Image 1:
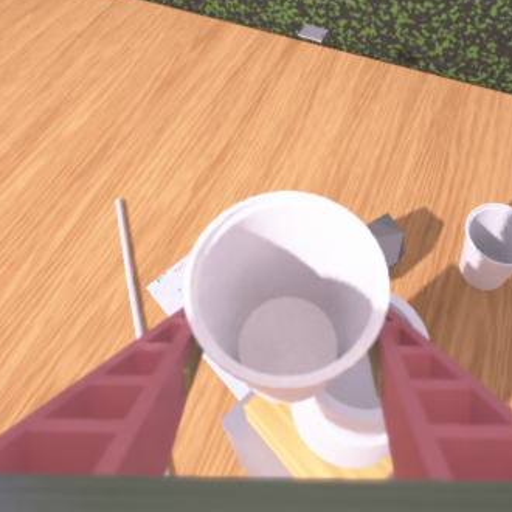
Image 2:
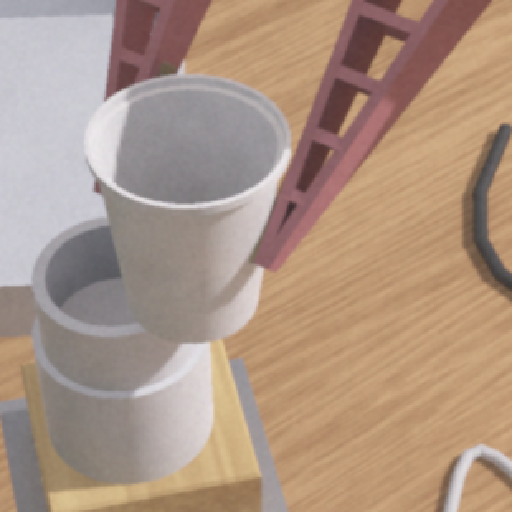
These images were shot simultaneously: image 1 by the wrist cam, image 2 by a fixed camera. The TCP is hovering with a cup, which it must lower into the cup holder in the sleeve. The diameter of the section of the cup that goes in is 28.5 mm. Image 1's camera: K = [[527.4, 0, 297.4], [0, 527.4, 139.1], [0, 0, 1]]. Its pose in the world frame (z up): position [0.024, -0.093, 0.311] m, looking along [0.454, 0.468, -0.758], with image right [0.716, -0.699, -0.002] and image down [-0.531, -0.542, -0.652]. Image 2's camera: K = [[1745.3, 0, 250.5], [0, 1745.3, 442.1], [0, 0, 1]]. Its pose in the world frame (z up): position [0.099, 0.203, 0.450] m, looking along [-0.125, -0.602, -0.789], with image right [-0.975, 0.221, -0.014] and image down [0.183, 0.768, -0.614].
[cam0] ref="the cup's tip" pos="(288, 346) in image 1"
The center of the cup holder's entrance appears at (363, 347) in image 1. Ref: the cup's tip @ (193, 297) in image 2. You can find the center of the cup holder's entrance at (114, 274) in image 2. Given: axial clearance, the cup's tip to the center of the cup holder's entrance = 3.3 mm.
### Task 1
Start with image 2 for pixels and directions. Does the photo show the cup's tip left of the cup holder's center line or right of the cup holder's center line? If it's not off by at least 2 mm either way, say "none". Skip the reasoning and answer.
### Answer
Right
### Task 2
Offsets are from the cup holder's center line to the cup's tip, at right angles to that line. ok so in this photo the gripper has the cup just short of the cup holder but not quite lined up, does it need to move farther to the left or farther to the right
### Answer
farther to the left
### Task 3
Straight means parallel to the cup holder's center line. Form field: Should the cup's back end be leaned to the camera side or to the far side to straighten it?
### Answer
The back end should be leaned 2° to the camera side.
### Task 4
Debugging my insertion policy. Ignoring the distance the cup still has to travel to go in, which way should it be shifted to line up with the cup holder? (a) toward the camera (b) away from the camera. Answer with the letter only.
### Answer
b
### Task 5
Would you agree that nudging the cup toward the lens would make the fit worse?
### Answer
Yes
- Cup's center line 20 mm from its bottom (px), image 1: (287, 320)
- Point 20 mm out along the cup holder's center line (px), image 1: (371, 318)
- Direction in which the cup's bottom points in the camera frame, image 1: [-0.01, 0.62, 0.79]
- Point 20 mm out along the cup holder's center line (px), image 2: (107, 210)
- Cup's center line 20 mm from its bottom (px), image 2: (190, 229)
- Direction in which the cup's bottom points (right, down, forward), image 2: [0.00, 0.65, 0.76]
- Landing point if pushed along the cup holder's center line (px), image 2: (193, 307)
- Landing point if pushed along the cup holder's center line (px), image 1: (288, 350)
